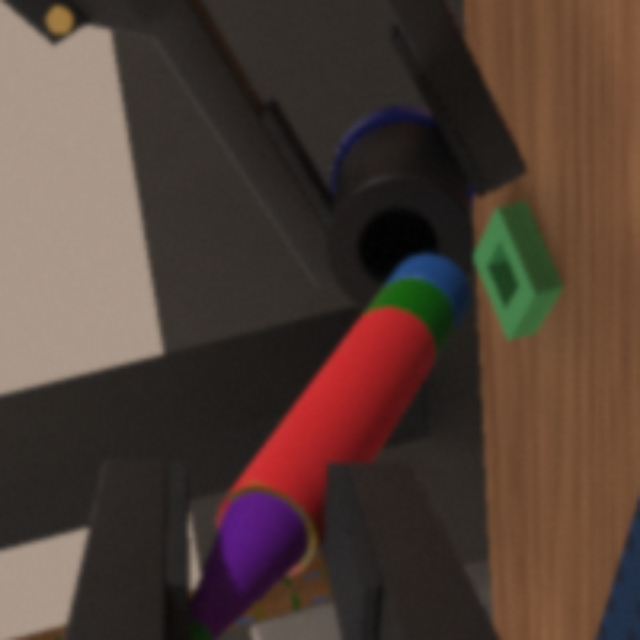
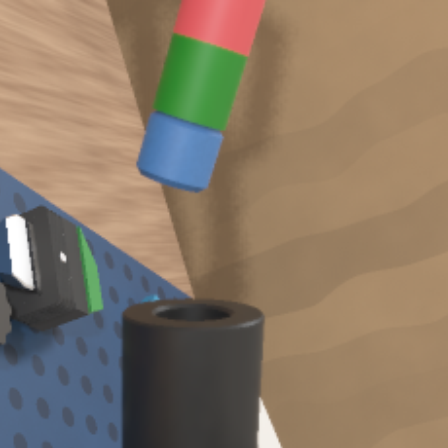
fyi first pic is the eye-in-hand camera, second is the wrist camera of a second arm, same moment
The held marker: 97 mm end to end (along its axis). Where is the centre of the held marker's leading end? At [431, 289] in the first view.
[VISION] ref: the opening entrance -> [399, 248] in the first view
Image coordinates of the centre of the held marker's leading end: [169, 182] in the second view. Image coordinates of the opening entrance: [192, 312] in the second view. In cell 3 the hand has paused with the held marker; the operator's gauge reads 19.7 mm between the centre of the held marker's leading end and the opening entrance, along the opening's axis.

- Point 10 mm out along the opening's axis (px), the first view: [398, 266]
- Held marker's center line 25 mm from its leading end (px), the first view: [382, 362]
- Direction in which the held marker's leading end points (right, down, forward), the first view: [0.40, -0.48, 0.78]
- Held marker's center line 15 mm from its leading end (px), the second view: [199, 82]
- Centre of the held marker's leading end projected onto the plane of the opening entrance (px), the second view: [168, 308]
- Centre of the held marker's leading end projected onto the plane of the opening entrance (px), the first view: [431, 252]

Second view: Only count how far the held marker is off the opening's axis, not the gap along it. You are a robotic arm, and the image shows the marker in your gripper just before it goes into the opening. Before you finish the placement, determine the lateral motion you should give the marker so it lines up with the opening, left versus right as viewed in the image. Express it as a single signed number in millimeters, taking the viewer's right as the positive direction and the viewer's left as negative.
+4.1 mm

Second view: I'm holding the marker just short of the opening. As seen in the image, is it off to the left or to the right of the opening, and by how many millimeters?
To the left, 4.1 mm

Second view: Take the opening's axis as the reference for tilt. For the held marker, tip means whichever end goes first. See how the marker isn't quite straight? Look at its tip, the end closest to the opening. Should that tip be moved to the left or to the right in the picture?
Right

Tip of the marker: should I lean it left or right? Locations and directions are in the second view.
Right.

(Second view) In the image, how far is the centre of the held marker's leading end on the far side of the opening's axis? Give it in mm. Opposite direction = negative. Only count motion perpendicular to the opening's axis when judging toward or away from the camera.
2.9

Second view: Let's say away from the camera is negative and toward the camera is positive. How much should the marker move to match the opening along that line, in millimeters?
+2.9 mm

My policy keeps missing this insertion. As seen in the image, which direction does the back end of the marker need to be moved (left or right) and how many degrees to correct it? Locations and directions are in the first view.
Right, 15 degrees

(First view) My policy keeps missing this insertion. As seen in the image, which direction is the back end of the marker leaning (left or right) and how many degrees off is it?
Left, 15 degrees

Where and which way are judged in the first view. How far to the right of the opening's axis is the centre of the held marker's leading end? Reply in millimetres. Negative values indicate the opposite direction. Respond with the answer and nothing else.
4.9

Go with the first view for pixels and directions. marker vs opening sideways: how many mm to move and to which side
4.9 mm, left
